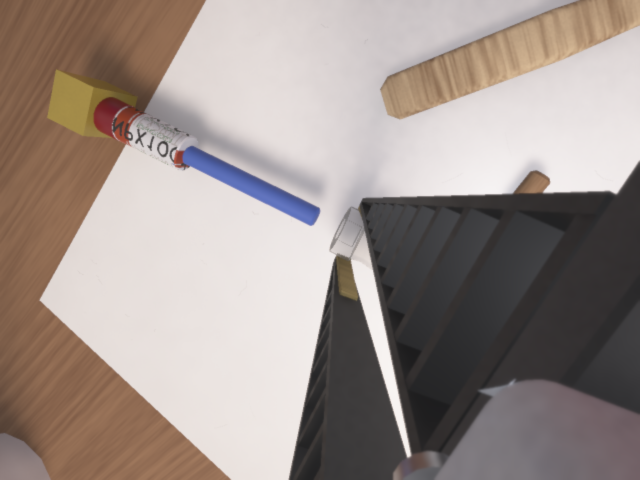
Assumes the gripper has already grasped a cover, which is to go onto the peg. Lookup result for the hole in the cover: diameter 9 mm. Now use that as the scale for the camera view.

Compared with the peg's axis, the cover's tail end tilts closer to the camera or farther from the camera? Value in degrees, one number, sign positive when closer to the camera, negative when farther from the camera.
0

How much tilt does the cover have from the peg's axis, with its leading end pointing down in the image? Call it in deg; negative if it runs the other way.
0

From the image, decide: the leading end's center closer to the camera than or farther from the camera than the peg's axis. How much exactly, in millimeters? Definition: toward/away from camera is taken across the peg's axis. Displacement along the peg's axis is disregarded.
Unclear from this view: somewhere between 2.0 mm closer and 8.0 mm farther. A closer look or another angle would help.

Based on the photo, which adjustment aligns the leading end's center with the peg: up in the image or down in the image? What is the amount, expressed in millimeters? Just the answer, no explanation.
0.2 mm down
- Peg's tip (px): [316, 217]
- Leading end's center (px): [340, 228]
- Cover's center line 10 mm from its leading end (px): [362, 239]
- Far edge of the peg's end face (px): [317, 218]
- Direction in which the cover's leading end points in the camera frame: [-0.89, -0.44, 0.14]
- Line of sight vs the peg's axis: 80 degrees
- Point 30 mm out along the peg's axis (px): [384, 250]
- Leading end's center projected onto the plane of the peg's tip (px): [316, 217]
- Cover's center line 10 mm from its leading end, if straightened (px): [362, 240]
